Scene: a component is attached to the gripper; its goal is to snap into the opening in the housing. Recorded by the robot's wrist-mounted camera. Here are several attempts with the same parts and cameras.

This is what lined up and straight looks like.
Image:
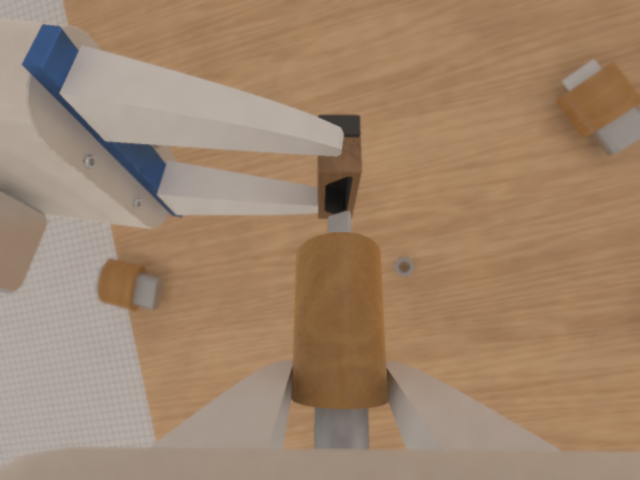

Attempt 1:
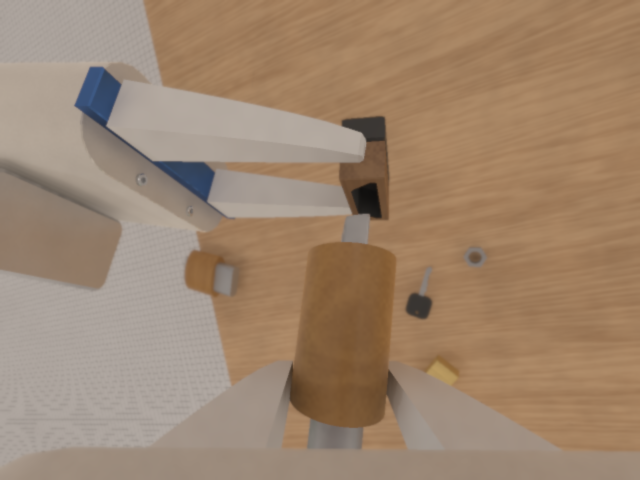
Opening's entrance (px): x=367, y=202
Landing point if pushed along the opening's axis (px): x=355, y=197
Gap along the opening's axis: 11 mm

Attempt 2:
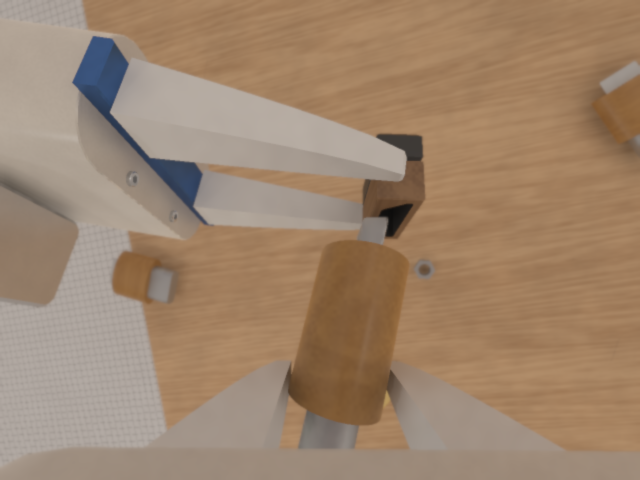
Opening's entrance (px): x=389, y=222
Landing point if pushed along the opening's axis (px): x=370, y=221
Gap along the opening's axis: 3 mm

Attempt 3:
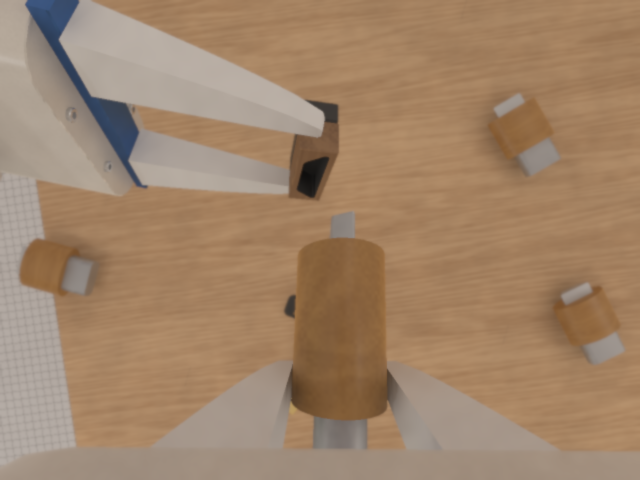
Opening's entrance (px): x=310, y=178
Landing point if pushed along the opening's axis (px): x=340, y=162
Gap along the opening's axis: 26 mm

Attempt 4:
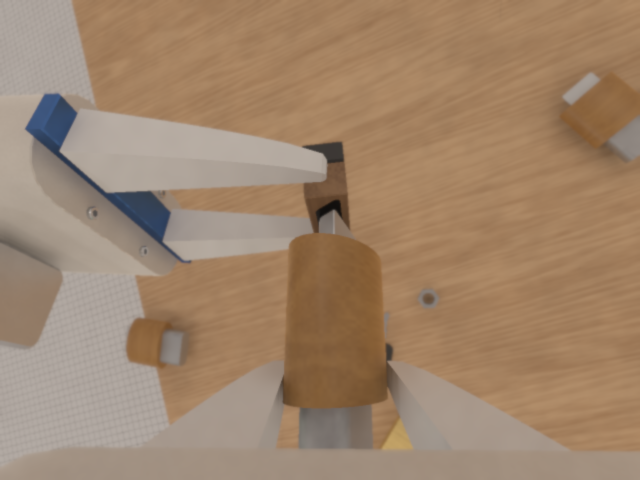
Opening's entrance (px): x=330, y=225
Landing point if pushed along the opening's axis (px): x=337, y=220
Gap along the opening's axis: 3 mm

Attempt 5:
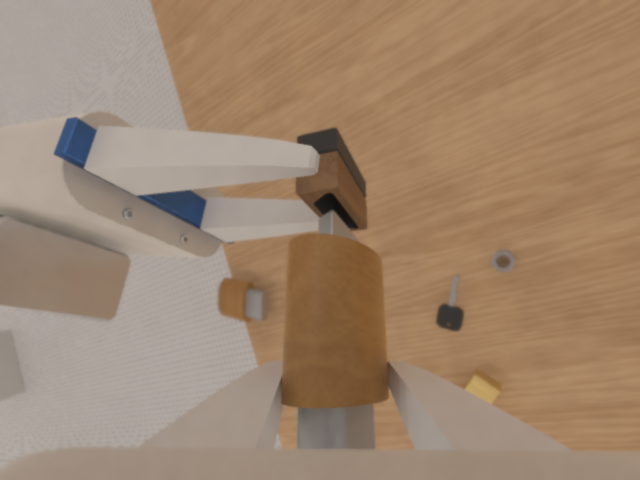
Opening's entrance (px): x=335, y=214
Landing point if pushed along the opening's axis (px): x=337, y=214
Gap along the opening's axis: 5 mm
